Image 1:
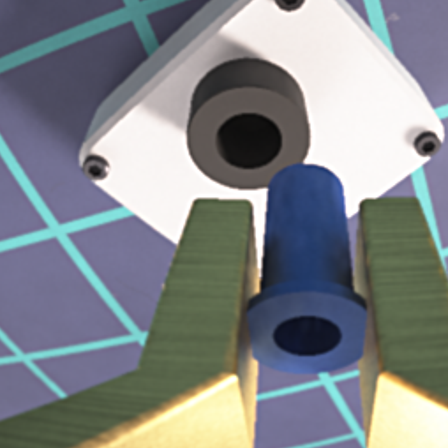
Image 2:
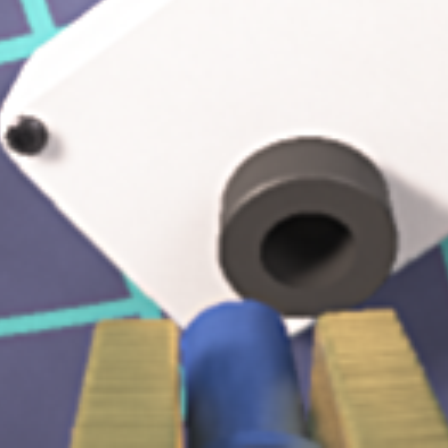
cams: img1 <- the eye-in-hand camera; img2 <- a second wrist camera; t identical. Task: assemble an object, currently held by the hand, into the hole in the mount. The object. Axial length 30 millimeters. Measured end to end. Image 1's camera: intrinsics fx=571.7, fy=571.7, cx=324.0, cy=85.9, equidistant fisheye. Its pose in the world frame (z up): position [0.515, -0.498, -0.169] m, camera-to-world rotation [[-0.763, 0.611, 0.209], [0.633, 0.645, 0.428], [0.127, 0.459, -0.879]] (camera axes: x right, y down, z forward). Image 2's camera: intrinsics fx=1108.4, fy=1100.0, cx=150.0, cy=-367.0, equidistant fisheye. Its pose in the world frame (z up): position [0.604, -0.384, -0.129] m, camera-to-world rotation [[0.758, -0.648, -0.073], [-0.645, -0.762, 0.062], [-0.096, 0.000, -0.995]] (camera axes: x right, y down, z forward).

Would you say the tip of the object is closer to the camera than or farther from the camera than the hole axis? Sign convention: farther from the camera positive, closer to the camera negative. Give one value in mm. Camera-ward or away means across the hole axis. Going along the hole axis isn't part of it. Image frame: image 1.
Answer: -1
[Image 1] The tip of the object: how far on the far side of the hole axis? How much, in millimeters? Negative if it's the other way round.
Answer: -1
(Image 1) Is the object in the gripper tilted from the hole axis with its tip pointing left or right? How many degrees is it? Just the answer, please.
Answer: Right, 5 degrees
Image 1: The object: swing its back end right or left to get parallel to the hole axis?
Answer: Right
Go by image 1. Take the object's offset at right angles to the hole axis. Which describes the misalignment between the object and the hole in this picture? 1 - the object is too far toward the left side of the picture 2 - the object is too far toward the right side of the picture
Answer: 2
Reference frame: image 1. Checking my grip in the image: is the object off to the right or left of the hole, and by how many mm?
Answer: Right, 9 mm
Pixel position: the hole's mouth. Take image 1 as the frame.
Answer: [248, 141]
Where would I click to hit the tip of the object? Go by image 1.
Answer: [305, 194]
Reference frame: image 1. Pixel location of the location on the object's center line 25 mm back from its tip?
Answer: [307, 309]
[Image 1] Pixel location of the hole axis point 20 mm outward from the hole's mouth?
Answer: [250, 206]
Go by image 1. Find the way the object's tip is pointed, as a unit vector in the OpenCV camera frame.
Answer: [-0.03, -0.46, 0.89]
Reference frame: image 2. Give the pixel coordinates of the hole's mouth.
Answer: [308, 251]
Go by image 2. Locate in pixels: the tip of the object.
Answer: [235, 340]
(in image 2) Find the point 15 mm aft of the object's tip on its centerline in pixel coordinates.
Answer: [244, 416]
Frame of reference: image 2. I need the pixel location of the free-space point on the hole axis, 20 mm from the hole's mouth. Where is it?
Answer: [313, 333]
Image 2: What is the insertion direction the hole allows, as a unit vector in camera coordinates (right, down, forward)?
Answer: [0.10, 0.00, 1.00]
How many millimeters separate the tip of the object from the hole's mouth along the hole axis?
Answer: 20 mm
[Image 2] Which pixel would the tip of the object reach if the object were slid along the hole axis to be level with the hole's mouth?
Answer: [239, 259]
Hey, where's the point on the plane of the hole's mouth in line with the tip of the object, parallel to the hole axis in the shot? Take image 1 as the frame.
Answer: [295, 132]
